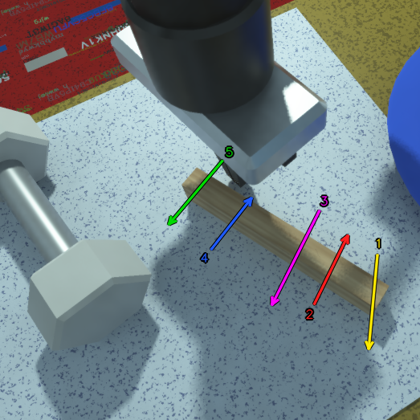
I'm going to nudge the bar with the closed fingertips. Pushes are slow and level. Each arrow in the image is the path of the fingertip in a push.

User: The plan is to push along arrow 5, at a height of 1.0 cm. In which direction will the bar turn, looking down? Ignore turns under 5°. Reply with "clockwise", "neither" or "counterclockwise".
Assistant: counterclockwise
